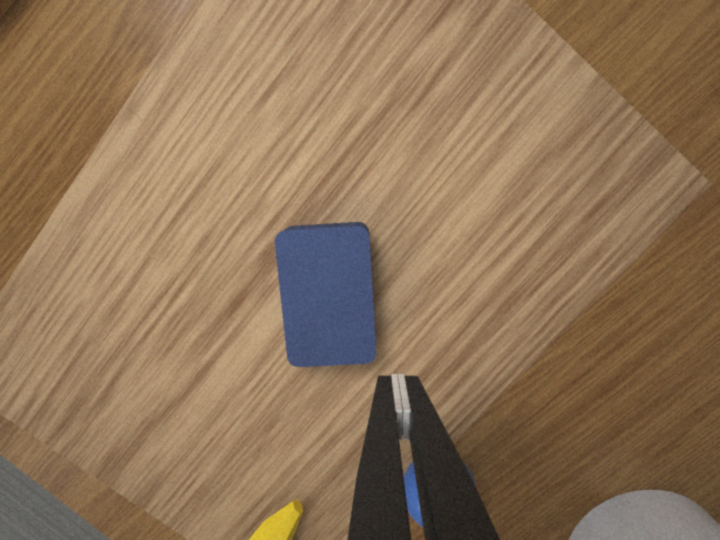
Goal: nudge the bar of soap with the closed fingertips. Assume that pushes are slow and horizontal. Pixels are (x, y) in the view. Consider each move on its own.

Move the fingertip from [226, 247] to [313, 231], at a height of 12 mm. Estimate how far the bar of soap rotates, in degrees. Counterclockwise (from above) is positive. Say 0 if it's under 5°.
-25

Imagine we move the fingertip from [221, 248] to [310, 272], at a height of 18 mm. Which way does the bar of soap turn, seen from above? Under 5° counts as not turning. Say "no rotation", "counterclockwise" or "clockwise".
clockwise

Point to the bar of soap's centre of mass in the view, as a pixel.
[328, 293]
